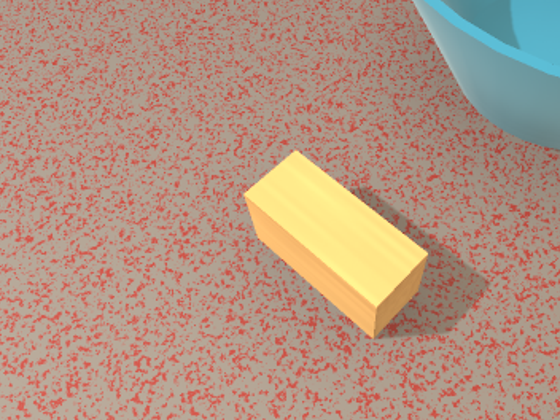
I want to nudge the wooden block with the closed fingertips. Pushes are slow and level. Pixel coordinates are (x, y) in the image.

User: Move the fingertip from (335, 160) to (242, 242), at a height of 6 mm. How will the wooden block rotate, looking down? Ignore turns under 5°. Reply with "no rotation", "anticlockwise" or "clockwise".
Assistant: anticlockwise
